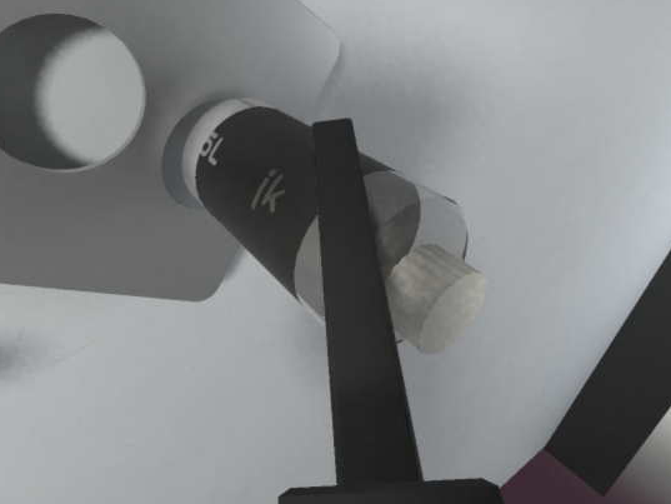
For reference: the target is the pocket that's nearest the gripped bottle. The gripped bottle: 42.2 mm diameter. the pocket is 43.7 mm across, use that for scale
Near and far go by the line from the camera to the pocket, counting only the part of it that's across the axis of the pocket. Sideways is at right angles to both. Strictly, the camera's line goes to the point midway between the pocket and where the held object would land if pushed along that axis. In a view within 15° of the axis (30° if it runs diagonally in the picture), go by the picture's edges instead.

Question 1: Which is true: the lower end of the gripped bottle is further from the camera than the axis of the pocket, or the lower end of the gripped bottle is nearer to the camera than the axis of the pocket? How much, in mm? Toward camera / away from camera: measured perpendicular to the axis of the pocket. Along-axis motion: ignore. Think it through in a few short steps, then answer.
Leading end at (235,154), pocket at (218,158)
Gap along the axis ≈ 3.3 mm
Pushed straight in, it lands at (230,151)
Its miss has a component of 5.6 px further from the camera
Scale that way ≈ 2.23 px/mm
Offset = 5.6 / 2.23 = 2.5 mm
Answer: 2.5 mm further

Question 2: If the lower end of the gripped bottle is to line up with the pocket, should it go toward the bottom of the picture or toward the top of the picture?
Down

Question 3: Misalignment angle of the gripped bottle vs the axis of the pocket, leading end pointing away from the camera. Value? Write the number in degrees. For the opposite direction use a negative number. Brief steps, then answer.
Leading end at (235,154)
50 mm back along its center line: (319,216)
If it were straight, that would be at (325,216)
The difference has a component of 5.6 px nearer to the camera
At about 2.18 px/mm, that's 5.6 / 2.18 = 2.6 mm
Its back end leans asin(2.6 / 50) = 3° that way, so its leading end points further from the camera
Answer: +3
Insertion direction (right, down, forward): [-0.60, -0.44, 0.67]
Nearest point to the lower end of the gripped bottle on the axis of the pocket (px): (223,161)
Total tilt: 3 degrees
